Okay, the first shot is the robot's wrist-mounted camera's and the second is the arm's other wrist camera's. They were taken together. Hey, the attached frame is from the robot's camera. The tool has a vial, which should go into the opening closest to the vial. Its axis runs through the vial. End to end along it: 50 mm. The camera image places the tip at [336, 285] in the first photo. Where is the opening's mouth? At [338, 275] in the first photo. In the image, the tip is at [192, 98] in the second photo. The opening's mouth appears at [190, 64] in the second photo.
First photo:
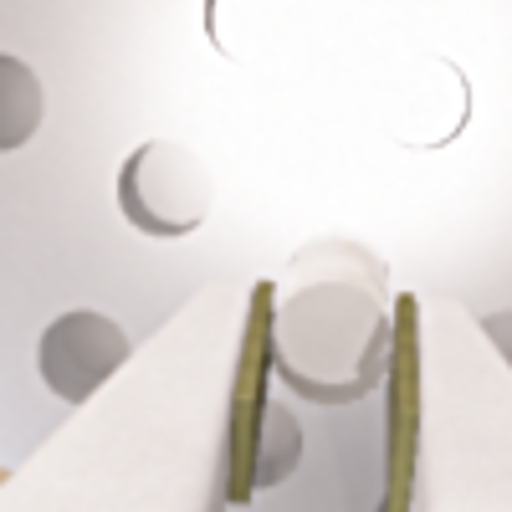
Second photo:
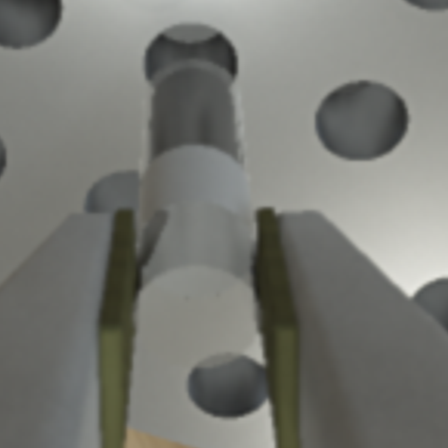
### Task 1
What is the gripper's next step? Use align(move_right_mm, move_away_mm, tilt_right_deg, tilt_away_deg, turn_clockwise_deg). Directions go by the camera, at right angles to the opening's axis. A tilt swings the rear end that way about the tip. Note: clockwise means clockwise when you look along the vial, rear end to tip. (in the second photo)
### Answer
align(-0.2, 0.1, 0, 0, 0)

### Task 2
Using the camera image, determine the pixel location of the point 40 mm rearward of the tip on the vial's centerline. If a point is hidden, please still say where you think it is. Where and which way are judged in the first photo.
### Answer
[332, 329]

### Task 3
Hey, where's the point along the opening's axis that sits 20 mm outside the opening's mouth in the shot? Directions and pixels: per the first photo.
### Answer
[336, 293]

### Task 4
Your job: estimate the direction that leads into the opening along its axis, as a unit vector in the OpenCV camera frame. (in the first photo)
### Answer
[-0.06, -0.05, 1.00]

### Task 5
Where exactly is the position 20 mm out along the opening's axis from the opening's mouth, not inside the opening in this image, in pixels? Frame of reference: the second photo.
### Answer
[192, 130]

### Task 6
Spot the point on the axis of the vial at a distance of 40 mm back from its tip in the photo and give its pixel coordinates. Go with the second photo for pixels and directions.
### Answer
[196, 263]

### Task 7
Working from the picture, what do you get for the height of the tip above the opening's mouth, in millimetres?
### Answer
10.8 mm

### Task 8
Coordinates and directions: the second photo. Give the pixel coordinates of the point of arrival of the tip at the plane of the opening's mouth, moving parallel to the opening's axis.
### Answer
[191, 64]

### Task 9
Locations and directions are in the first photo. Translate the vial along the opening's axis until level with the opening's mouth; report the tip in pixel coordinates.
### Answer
[336, 275]
